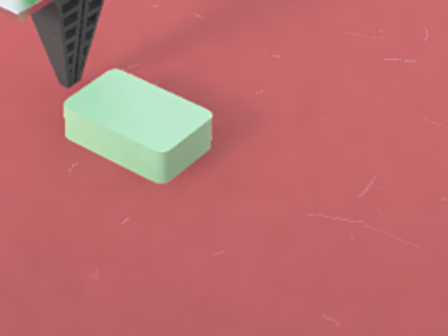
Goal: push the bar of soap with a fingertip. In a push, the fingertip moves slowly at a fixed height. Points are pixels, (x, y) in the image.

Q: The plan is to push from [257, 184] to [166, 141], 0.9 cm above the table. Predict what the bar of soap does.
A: It slides along with almost no turn.

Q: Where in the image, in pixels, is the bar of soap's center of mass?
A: [137, 124]

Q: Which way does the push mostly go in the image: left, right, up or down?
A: left
